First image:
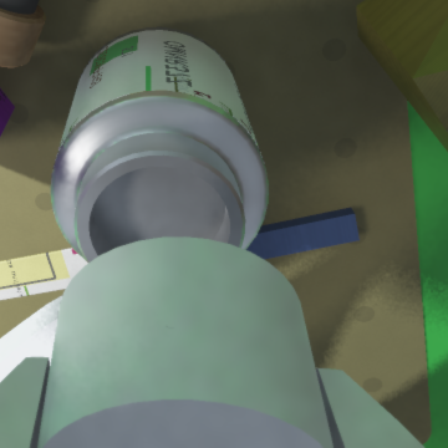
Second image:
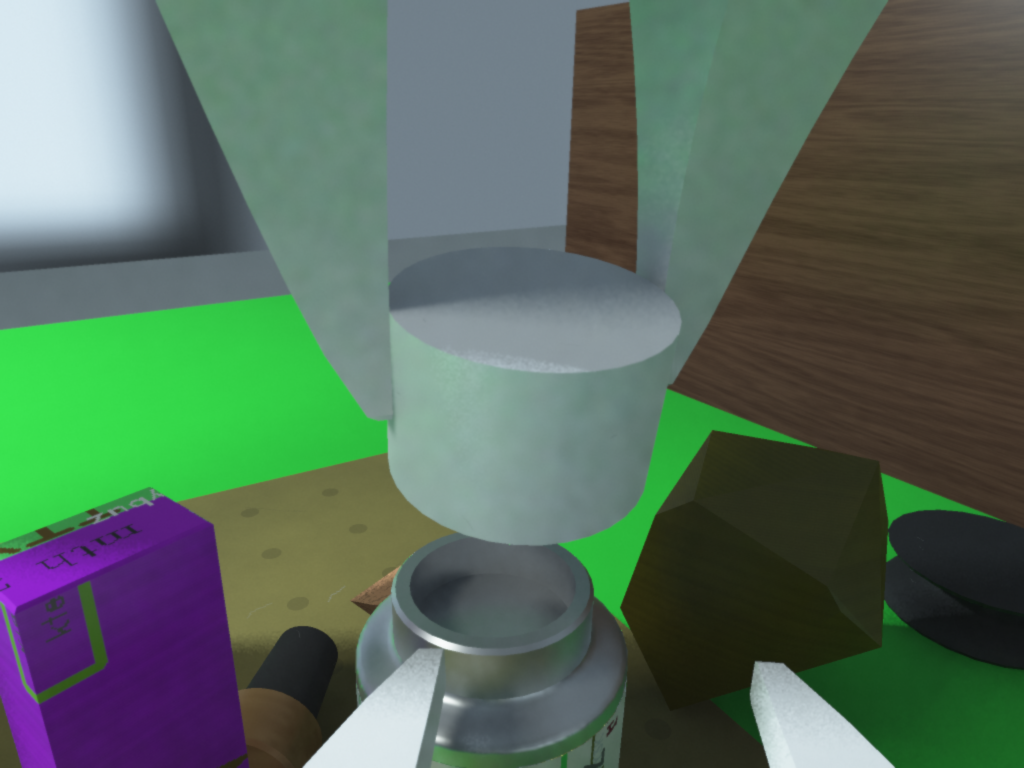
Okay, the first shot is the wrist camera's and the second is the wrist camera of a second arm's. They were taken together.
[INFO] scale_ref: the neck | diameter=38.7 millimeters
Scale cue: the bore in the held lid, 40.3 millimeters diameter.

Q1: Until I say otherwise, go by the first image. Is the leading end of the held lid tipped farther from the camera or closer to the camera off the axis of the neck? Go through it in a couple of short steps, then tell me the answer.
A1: If it were straight, the held lid would be seen about 40° from end-on
It's seen about 51° from end-on
Its back end leans 51 - 40 = 11° farther from the camera, so its leading end points closer to the camera
=> Closer
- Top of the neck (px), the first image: [158, 229]
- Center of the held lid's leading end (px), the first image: [178, 323]
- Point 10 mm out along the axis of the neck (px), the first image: [159, 255]
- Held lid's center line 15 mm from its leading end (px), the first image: [181, 396]
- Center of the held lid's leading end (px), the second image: [518, 455]
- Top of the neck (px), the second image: [493, 580]
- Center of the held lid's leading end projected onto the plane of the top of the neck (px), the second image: [514, 586]
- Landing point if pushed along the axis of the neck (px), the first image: [173, 240]
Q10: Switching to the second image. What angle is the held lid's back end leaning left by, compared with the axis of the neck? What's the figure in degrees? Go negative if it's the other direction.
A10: -3
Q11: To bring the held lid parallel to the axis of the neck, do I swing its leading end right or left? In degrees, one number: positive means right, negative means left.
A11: +3
